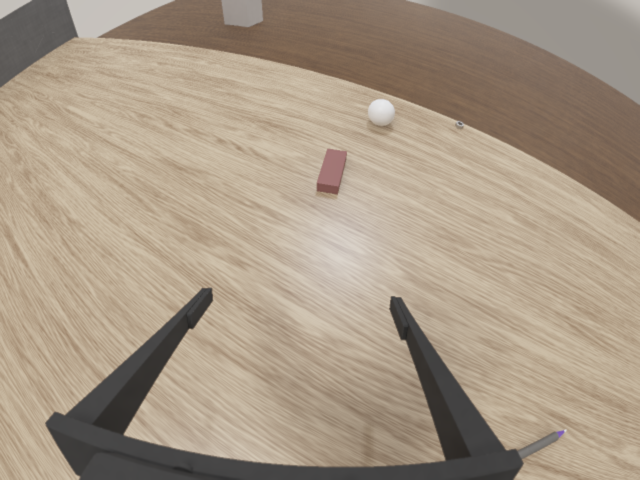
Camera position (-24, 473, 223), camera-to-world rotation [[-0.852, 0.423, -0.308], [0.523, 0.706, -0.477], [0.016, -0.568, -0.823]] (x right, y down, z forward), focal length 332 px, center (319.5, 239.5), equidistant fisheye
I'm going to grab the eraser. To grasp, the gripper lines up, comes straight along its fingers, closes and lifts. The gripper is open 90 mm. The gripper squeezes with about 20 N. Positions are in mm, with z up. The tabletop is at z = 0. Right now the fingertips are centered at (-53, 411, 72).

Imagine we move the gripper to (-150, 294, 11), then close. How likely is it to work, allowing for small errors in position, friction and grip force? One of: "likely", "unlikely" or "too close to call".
too close to call

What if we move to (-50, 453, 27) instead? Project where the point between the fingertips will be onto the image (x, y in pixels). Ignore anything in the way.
(334, 387)

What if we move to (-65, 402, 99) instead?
(311, 246)

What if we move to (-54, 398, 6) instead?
(295, 323)

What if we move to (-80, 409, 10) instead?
(334, 315)

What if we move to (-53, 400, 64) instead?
(289, 289)

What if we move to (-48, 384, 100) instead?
(258, 232)

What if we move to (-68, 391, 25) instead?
(306, 294)
